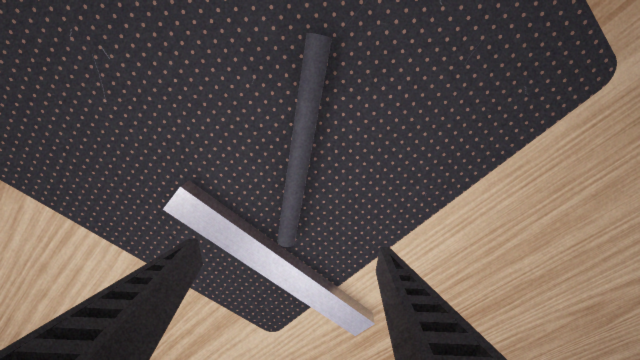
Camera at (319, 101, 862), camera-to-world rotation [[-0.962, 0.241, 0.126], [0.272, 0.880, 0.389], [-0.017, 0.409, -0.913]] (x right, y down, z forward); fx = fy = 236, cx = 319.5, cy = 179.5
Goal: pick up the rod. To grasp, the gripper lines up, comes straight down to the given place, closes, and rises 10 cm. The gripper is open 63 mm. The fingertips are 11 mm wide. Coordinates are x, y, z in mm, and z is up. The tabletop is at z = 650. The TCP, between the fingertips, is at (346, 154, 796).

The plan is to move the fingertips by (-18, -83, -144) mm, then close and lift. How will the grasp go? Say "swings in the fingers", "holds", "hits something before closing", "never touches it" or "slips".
holds

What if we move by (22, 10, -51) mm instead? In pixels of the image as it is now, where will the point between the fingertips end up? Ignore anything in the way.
(270, 214)

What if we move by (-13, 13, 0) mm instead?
(334, 274)
